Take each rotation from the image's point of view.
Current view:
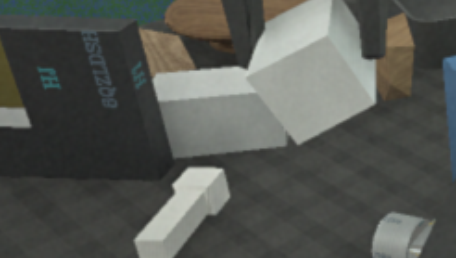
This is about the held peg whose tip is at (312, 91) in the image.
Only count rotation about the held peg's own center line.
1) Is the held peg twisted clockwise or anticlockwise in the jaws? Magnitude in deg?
anticlockwise, 22°

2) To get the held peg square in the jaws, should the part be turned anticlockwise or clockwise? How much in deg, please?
clockwise, 22°

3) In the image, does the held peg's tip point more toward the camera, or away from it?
toward
